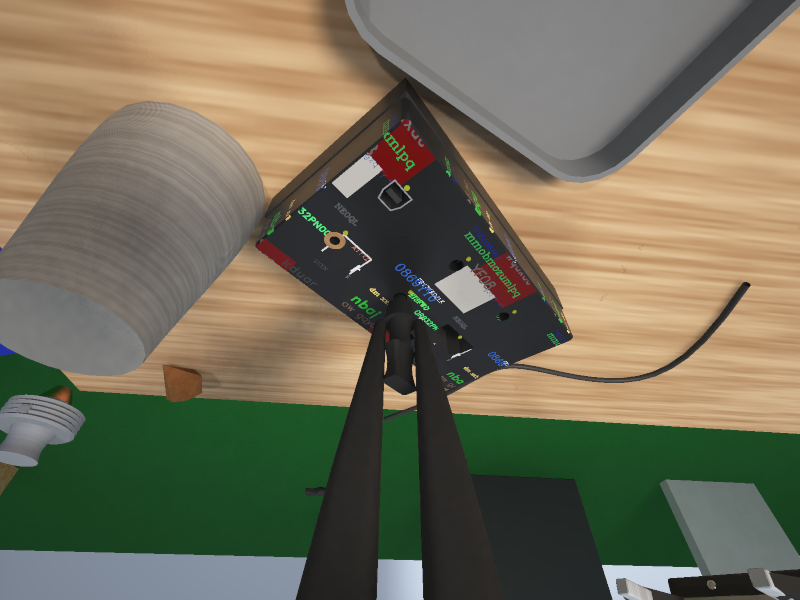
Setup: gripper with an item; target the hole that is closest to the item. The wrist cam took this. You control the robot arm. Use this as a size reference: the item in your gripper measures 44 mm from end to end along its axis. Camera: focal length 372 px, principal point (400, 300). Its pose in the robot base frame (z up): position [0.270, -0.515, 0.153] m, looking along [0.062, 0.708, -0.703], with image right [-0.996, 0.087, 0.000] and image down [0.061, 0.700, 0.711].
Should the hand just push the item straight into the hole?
Yes. It's lined up and straight, so push it straight in.
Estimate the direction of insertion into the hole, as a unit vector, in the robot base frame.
[0.00, 0.00, -1.00]
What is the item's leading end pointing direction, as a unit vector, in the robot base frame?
[0.00, 0.00, -1.00]
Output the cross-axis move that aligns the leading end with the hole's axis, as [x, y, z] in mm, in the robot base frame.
[-0.1, 0.0, 0.0]
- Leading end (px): (399, 298)
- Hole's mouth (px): (400, 297)
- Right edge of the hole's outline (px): (406, 297)
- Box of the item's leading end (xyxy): [393, 294, 406, 302]
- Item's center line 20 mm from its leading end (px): (399, 333)
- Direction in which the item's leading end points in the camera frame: [0.00, -0.71, 0.71]
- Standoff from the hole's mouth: 0.4 mm
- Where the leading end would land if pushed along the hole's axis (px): (399, 297)
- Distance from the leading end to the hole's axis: 0.1 mm
